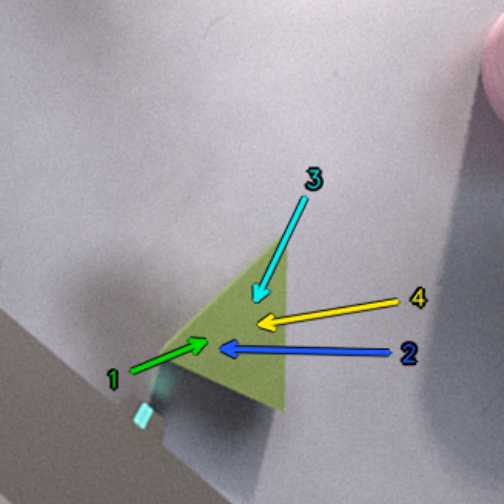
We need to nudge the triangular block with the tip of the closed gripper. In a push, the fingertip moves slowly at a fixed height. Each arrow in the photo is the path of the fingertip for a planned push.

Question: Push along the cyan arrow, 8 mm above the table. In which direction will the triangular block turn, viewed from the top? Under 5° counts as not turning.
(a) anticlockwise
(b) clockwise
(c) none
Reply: c
